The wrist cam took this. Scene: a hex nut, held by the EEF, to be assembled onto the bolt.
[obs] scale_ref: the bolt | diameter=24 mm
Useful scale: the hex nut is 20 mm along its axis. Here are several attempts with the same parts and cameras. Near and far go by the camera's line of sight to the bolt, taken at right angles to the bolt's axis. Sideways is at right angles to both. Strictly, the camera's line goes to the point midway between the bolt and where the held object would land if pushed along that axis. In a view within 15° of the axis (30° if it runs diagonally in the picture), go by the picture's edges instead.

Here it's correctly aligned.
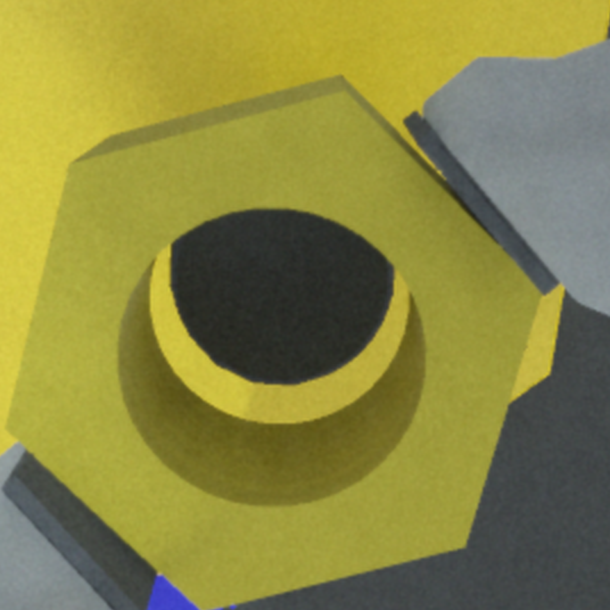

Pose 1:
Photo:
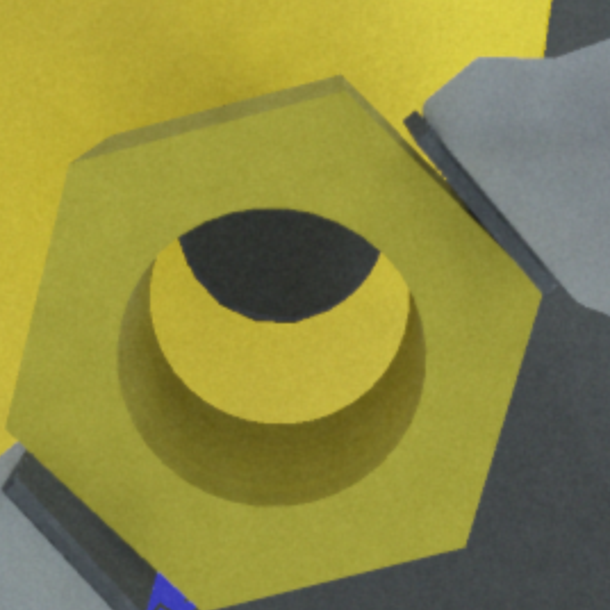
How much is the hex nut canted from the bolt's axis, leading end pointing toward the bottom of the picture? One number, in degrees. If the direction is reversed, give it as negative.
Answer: -4
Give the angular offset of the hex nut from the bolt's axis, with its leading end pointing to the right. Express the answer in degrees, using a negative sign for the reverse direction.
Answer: 6
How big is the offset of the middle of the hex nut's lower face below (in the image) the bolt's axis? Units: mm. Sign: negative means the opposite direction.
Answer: 6.0
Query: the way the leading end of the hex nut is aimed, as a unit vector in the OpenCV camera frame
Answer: [0.00, -0.16, 0.99]

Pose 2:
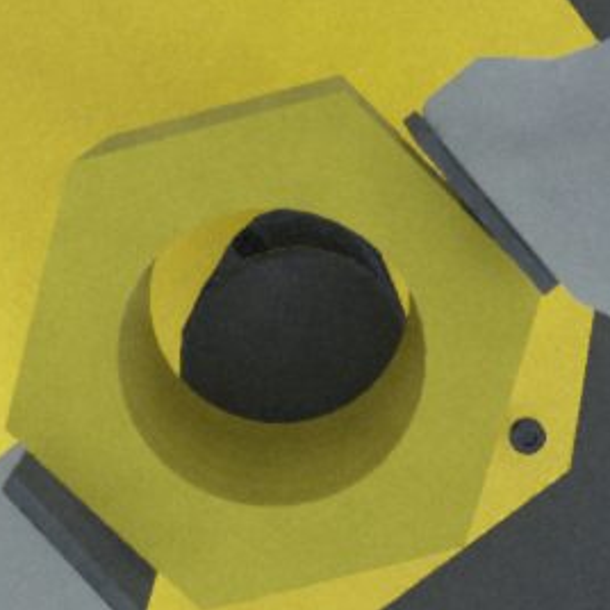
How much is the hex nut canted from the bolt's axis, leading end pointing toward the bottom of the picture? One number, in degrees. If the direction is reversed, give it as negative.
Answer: -4
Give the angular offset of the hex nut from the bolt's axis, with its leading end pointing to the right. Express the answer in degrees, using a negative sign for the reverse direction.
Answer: 0
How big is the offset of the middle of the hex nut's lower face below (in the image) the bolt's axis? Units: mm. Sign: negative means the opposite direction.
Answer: -7.0
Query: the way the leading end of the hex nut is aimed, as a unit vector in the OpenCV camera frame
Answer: [0.00, -0.16, 0.99]

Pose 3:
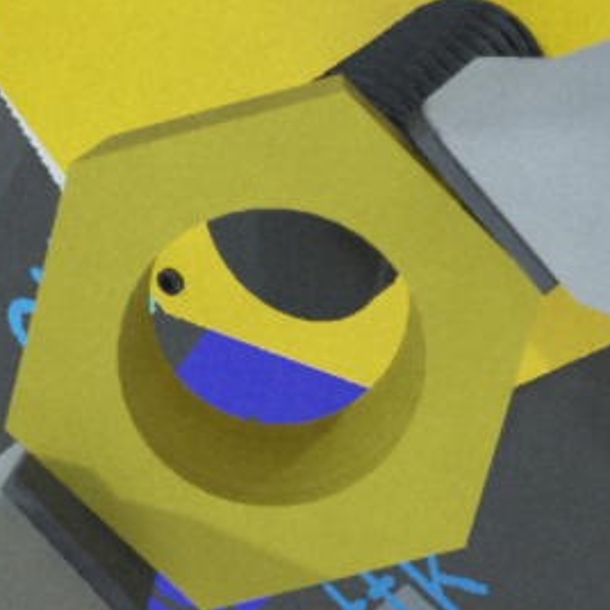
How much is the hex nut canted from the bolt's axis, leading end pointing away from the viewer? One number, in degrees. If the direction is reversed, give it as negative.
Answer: 33
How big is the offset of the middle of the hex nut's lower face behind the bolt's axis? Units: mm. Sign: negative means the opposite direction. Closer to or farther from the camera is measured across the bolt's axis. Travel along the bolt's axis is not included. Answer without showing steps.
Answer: -5.0
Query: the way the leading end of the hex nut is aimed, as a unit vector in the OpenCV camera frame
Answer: [0.00, -0.16, 0.99]

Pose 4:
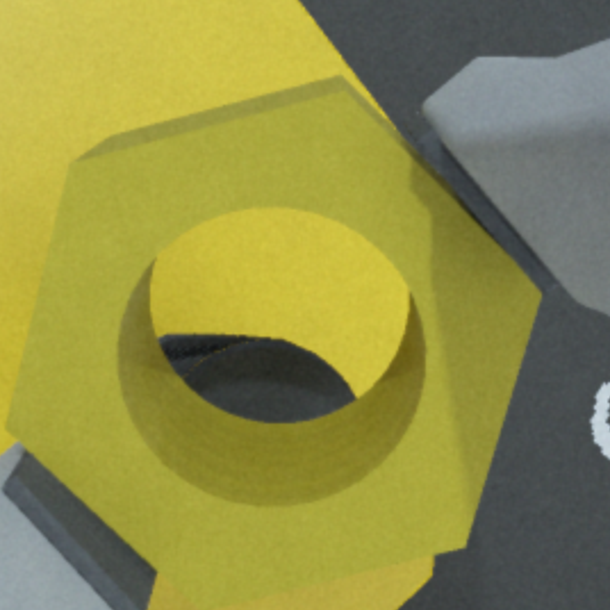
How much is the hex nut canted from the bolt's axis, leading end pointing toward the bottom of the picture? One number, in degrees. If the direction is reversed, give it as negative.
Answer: -14
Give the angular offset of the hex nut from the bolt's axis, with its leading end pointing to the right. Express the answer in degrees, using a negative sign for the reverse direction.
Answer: 16
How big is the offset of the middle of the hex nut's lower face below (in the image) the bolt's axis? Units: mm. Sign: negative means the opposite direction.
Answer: -15.6
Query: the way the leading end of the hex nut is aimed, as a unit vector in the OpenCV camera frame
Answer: [0.00, -0.16, 0.99]

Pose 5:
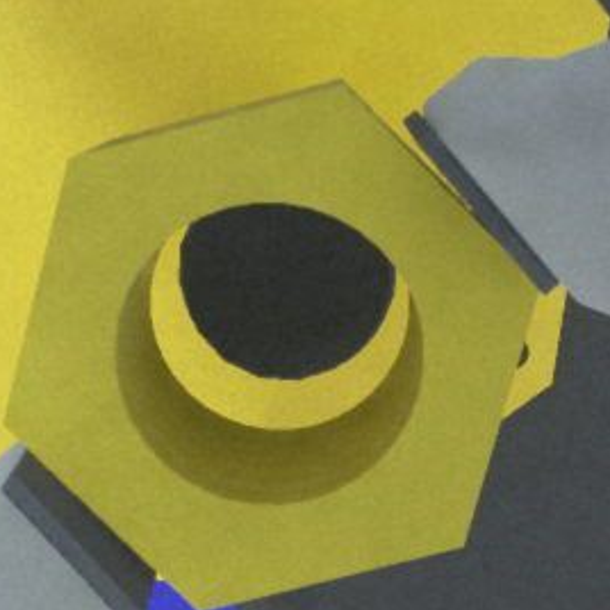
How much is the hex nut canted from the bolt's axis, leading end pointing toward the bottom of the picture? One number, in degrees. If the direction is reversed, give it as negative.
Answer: 0
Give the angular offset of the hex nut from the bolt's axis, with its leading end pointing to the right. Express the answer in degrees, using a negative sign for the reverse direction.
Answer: 0
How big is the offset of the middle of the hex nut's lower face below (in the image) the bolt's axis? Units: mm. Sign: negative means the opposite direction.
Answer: 0.1
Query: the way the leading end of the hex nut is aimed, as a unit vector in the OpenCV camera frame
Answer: [0.01, -0.12, 0.99]

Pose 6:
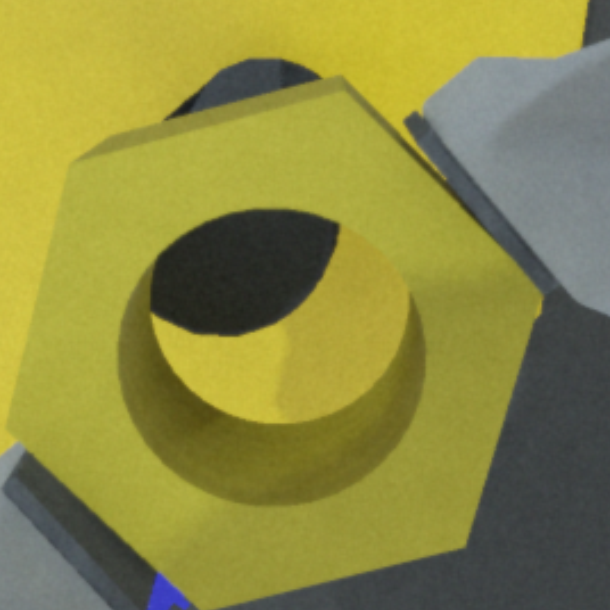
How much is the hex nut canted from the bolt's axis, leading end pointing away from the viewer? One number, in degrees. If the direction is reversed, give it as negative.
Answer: 5
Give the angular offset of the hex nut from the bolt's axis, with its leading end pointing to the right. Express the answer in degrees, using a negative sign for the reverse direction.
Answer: -2
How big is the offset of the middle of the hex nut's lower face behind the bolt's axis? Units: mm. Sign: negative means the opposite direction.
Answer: 1.9
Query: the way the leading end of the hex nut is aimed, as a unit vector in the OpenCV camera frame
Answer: [0.00, -0.16, 0.99]

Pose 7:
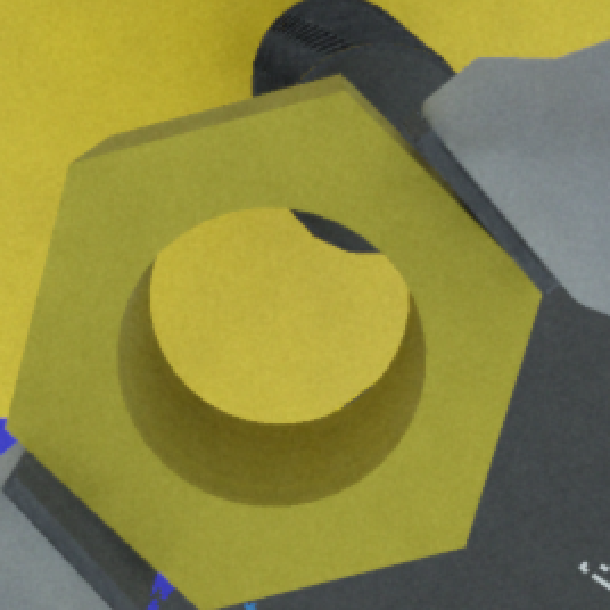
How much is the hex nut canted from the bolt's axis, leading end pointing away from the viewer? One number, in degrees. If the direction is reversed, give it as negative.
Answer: 8
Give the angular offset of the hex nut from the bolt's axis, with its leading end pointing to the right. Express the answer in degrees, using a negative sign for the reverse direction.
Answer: 3
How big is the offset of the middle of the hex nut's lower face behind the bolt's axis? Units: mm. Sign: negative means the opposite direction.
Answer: 5.6
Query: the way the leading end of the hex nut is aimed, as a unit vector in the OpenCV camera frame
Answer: [0.00, -0.16, 0.99]
